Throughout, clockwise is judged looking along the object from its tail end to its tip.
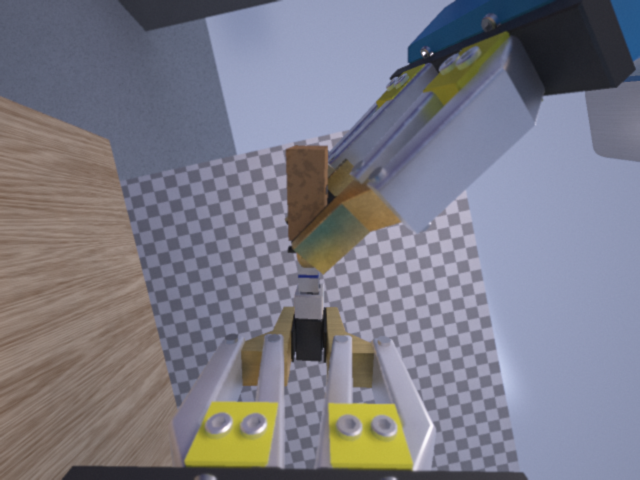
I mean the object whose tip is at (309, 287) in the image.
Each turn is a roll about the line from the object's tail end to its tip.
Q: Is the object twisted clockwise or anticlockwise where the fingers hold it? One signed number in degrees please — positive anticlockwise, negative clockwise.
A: -14.7
